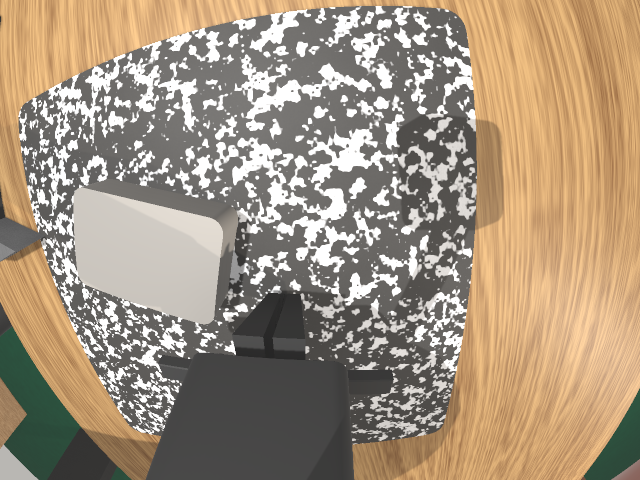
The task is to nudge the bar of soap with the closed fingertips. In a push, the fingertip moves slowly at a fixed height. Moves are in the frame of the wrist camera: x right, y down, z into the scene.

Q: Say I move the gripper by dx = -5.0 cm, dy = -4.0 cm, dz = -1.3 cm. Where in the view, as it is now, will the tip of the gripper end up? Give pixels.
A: (182, 223)

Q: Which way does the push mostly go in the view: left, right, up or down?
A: left

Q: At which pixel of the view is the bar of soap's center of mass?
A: (149, 247)

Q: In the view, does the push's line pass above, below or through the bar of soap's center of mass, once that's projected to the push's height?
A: Above it

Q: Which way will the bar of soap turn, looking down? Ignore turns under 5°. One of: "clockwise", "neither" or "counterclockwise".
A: counterclockwise
